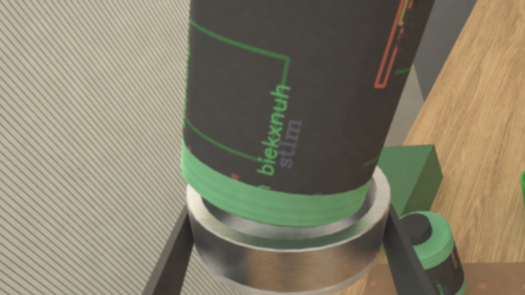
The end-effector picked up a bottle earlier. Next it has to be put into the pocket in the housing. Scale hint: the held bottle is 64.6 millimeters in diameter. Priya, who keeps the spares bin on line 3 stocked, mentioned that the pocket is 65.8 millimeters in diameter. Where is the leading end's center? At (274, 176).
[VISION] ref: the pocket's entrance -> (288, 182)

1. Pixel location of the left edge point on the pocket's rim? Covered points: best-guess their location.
(201, 182)

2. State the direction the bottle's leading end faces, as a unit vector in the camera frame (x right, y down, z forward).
[-0.19, 0.82, 0.54]

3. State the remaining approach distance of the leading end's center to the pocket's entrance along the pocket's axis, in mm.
6.4 mm

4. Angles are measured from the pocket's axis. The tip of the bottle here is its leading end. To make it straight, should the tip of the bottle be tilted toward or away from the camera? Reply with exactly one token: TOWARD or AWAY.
AWAY

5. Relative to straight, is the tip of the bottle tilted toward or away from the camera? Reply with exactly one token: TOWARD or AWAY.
TOWARD

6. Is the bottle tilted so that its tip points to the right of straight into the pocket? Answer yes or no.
no

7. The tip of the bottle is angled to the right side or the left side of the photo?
It is angled to the left side.

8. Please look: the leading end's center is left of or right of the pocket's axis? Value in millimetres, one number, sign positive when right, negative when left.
-5.0

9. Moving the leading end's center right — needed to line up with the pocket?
yes

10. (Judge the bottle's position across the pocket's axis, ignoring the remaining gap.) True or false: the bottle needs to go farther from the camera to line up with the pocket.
True

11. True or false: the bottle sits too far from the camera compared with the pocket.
False

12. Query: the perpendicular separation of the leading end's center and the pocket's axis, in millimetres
8.1
